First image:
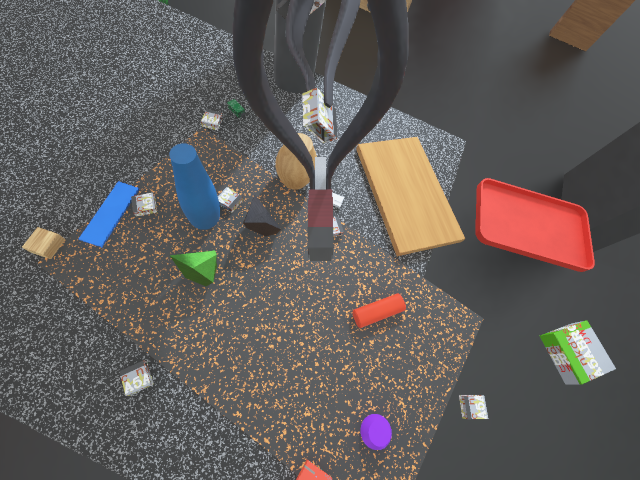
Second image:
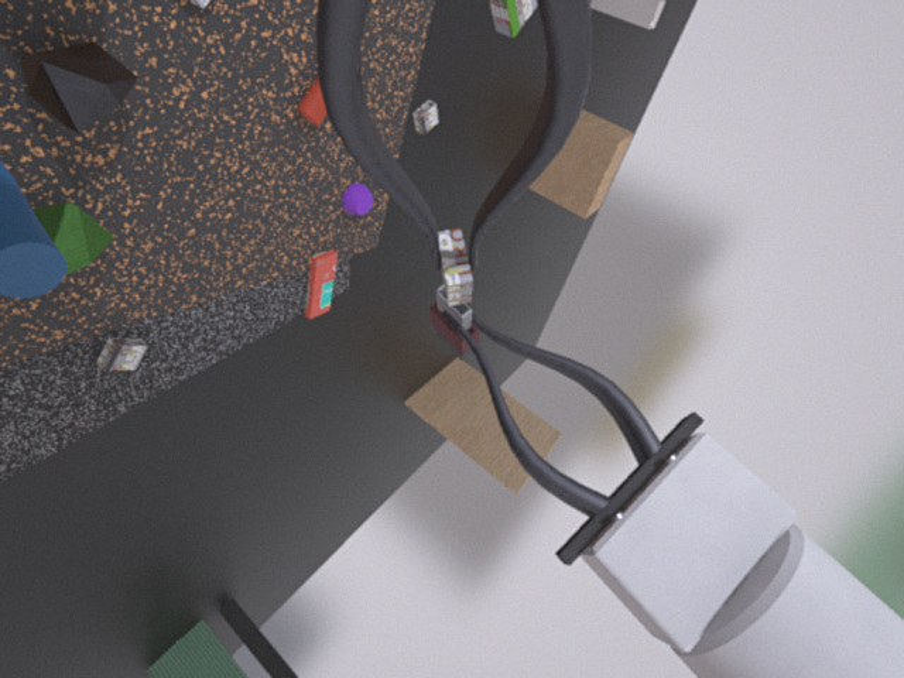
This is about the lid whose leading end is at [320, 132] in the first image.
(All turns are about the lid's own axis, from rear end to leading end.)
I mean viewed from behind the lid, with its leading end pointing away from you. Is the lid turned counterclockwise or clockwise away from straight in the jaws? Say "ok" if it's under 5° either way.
counterclockwise

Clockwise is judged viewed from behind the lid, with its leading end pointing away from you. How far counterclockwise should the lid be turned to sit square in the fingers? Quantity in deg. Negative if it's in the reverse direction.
-11

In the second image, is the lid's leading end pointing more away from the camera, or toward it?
away
